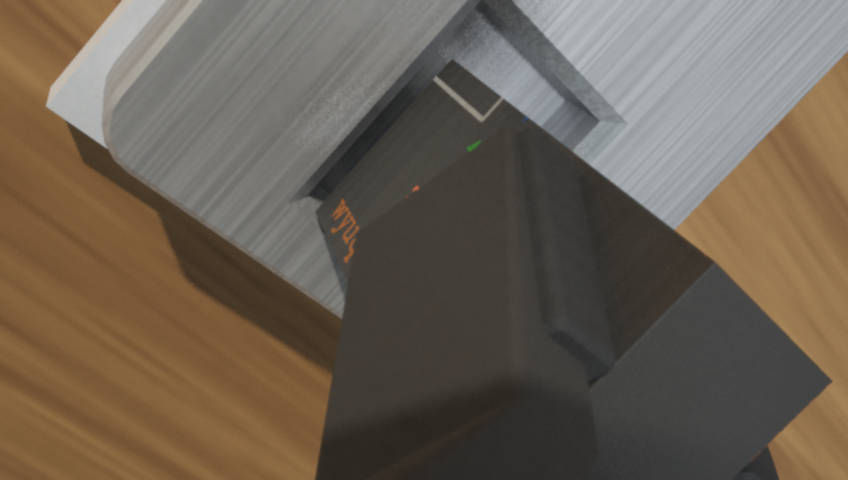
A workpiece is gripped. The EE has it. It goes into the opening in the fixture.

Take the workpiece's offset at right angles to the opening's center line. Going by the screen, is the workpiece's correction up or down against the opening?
The correction is up on the screen.
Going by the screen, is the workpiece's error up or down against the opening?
The error is down on the screen.
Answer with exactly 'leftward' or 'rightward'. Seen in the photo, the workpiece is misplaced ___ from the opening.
leftward
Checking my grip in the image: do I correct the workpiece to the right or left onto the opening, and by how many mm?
Right, 4 mm
